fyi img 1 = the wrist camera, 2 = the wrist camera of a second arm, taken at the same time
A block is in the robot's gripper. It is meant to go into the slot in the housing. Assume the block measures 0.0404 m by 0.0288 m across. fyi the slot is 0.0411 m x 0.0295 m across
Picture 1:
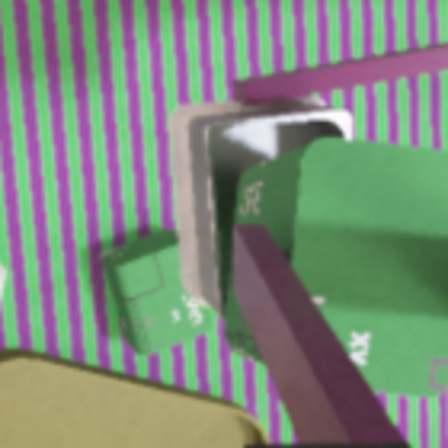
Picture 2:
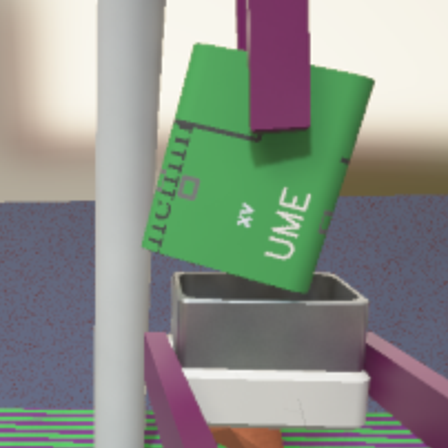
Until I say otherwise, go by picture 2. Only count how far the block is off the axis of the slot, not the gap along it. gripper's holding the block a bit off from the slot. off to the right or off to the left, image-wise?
to the left

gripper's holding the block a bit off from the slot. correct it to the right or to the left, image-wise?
to the right

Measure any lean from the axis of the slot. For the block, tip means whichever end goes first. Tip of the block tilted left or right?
Left

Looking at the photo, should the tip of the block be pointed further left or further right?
It should be pointed further right.

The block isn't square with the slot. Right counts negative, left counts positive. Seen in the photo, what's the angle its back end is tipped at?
-13°

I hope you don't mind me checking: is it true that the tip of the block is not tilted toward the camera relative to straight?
No

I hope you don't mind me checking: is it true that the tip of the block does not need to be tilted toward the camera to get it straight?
Yes
